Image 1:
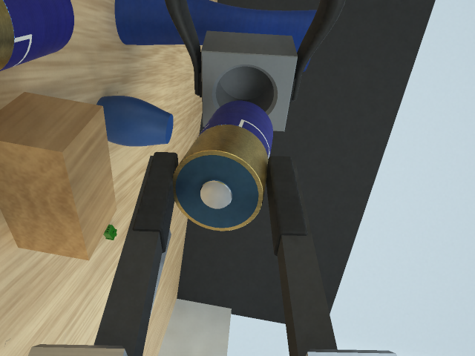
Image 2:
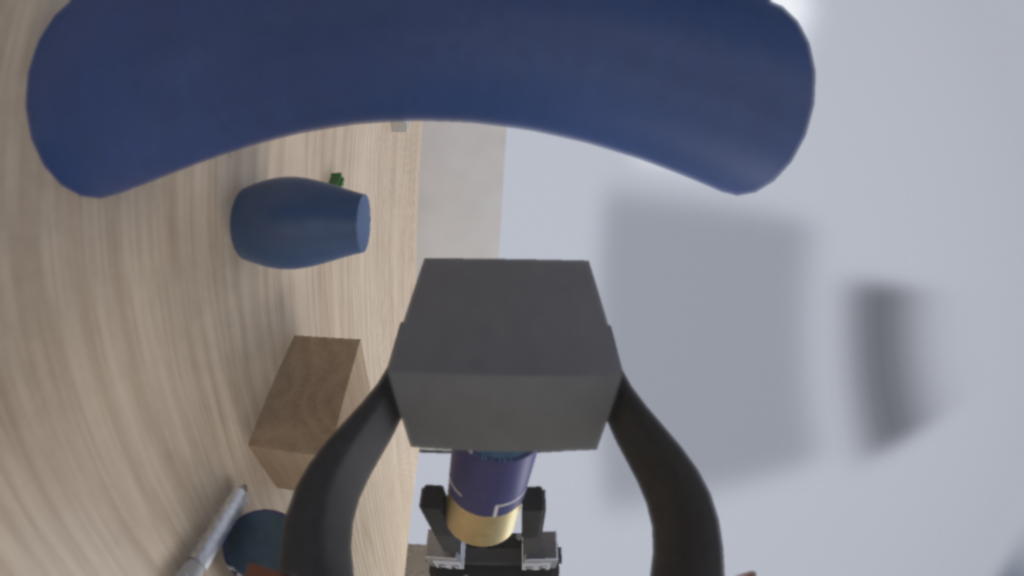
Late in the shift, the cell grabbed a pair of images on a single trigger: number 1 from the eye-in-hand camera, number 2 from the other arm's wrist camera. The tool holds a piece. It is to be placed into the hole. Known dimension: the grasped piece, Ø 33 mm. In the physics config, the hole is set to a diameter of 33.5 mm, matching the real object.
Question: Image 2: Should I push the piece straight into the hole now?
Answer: Not yet. Tilt the piece's tail end 8° to the right and 13° away from the viewer, pivoting on its tip. Move the piece 1 mm to the right and 4 mm toward the viewer. Then push it straight in.
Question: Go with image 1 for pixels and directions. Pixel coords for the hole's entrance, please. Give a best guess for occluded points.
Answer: (244, 96)
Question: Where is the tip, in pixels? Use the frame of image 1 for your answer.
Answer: (240, 132)
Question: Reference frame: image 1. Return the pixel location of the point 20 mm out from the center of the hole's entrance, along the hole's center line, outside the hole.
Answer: (244, 114)
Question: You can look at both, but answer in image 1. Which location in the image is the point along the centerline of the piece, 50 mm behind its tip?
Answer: (222, 178)
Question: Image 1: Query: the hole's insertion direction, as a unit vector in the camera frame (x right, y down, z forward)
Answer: [0.04, -0.66, 0.75]
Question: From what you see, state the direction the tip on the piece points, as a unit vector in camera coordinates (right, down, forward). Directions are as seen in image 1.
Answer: [0.16, -0.47, 0.87]
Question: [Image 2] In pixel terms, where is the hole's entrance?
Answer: (502, 384)
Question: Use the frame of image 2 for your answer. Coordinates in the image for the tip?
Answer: (498, 429)
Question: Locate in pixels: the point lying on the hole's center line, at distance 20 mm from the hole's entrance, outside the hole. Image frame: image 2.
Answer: (501, 421)
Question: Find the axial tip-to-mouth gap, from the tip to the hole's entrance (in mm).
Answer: 31 mm
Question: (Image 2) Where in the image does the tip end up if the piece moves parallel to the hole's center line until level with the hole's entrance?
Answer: (497, 375)
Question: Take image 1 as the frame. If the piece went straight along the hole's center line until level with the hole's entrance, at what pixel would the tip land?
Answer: (241, 102)
